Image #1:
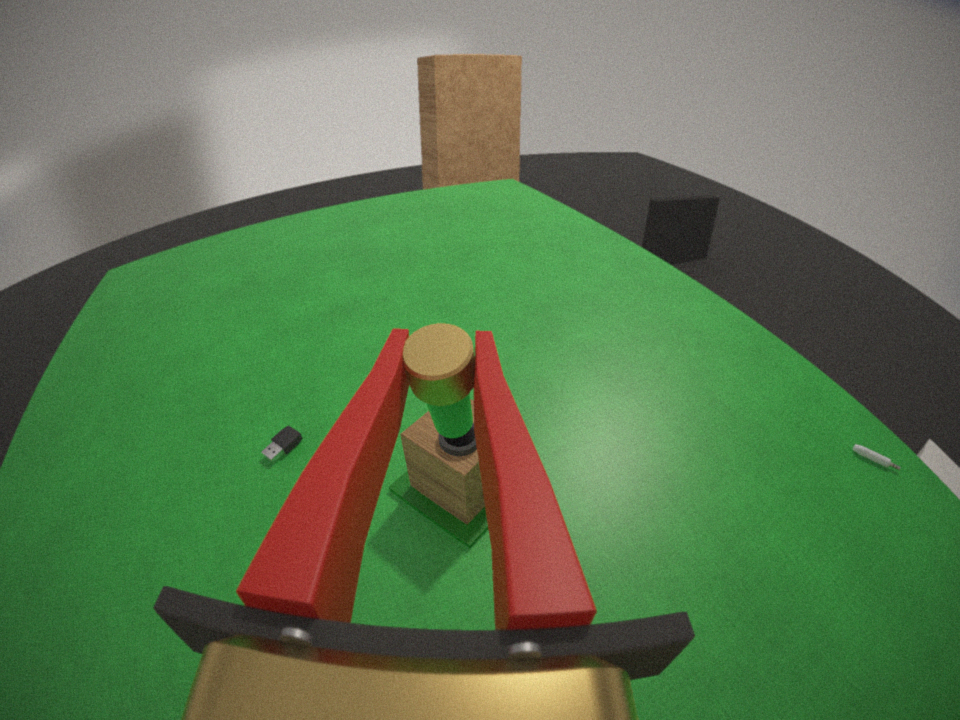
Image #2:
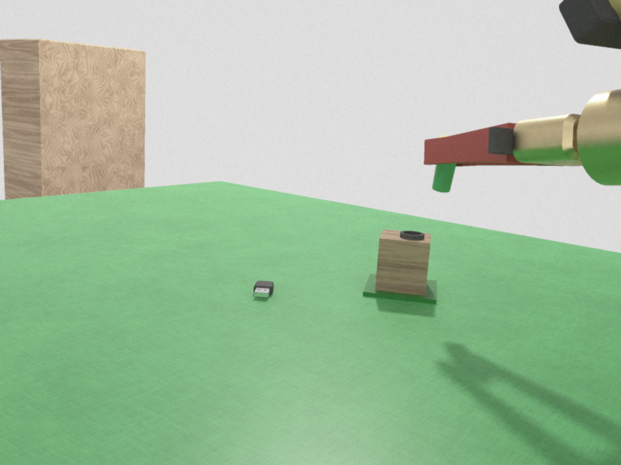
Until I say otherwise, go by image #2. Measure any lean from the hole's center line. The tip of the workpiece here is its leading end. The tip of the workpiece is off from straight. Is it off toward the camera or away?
away
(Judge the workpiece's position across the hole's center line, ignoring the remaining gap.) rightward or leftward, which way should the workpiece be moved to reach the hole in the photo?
leftward
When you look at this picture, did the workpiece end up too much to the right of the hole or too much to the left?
right
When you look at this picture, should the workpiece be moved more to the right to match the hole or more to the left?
left
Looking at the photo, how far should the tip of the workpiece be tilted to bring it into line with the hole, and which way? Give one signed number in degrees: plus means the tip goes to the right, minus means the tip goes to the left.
5°
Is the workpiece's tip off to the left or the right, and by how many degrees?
The left, 5°
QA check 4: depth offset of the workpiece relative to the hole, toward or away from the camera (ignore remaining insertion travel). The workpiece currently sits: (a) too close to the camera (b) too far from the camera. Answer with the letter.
a
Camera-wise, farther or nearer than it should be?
Nearer
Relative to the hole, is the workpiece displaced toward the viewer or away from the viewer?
Toward the viewer
